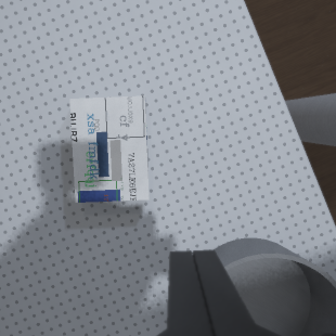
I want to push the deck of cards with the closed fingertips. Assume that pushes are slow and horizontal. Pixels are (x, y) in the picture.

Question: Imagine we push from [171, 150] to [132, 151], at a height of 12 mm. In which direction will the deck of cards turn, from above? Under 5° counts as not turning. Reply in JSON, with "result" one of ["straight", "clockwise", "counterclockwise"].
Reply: {"result": "straight"}
